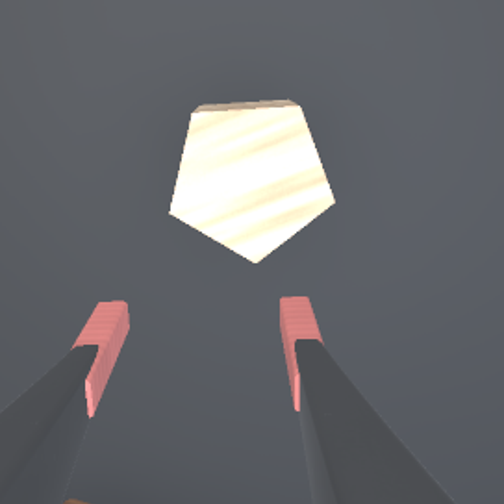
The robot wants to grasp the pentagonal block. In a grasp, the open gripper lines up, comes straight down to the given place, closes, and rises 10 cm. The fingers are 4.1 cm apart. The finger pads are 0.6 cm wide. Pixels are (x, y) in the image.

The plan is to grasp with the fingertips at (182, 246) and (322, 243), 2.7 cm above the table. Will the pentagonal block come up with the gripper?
No
